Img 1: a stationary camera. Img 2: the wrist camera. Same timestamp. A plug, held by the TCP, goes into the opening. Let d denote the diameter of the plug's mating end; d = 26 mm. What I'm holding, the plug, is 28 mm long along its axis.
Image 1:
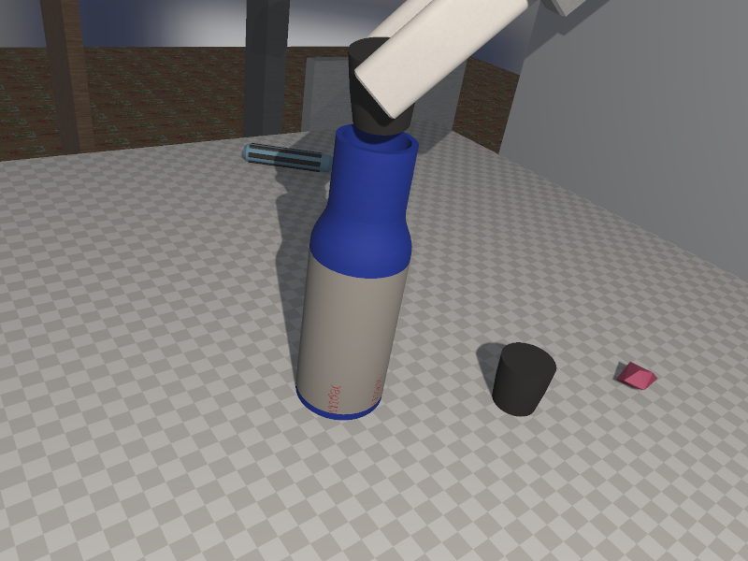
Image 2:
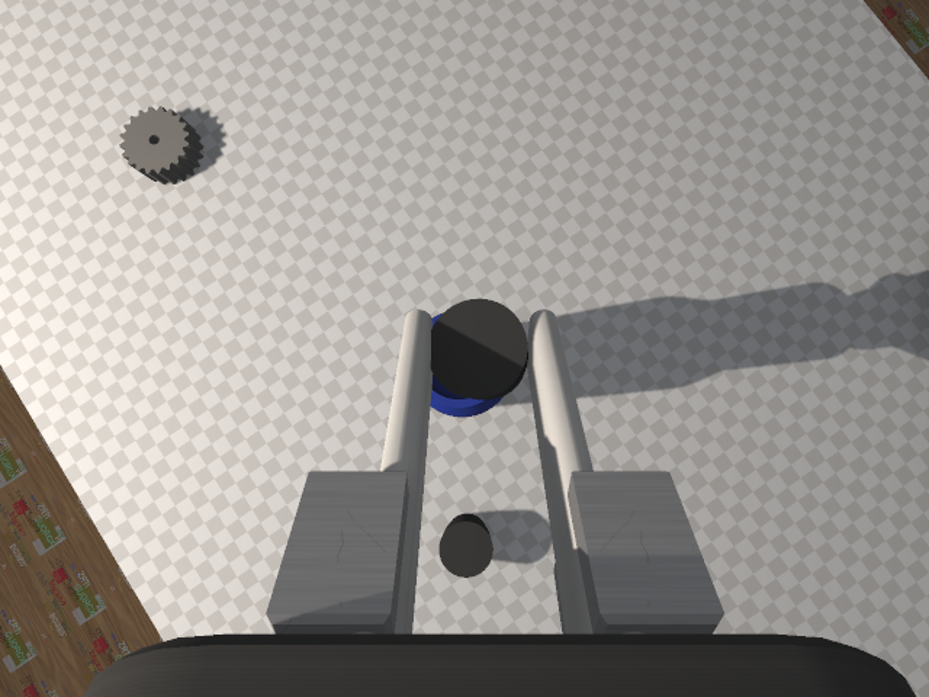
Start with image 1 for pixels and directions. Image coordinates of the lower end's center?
(381, 121)

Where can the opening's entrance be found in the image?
(377, 138)

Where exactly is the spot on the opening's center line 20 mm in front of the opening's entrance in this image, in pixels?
(385, 85)

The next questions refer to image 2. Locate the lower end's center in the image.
(490, 362)

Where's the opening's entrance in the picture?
(458, 358)

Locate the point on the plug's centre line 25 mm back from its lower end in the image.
(477, 349)

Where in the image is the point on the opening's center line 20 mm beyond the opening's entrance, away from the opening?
(456, 354)

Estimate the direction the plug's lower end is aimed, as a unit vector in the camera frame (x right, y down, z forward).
[0.18, 0.19, 0.96]

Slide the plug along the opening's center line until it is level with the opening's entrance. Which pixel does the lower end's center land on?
(490, 363)

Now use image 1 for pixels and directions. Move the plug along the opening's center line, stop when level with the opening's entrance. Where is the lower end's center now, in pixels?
(380, 129)

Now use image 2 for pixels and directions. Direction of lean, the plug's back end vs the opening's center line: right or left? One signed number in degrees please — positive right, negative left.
-10

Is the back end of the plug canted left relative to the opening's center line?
yes

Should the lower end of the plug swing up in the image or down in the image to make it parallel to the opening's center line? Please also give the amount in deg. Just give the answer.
up, 6 degrees

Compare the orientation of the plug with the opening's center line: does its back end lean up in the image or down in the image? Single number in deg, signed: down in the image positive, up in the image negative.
-6

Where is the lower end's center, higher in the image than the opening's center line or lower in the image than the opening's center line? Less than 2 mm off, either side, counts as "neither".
neither

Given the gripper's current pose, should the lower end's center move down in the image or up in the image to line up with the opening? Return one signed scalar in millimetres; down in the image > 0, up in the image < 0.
-2

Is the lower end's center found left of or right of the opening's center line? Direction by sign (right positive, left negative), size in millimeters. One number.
10

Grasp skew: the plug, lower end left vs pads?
no

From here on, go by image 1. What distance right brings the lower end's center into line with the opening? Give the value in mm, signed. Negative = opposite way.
-1
